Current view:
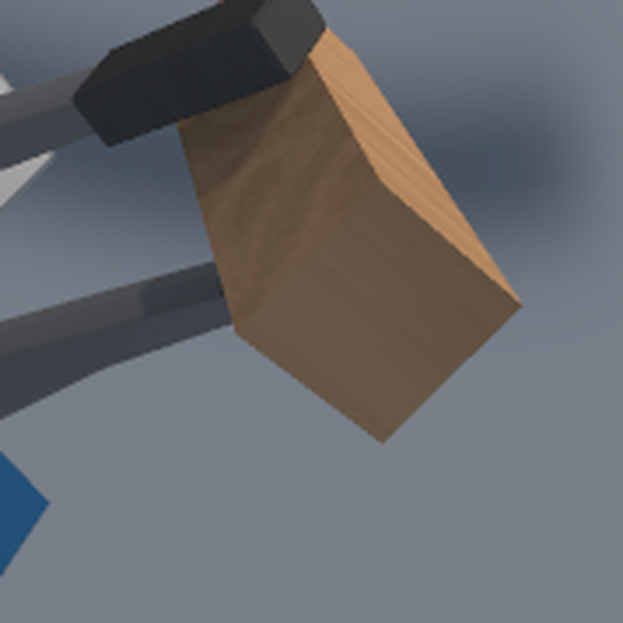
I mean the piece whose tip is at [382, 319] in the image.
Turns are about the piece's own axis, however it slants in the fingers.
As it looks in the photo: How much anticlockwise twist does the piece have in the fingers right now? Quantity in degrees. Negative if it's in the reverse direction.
+14

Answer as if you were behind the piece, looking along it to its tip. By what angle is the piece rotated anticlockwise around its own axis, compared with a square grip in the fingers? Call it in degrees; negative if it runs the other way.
-14

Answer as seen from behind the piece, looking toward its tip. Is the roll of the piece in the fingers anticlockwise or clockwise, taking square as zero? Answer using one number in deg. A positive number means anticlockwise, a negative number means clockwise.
-14
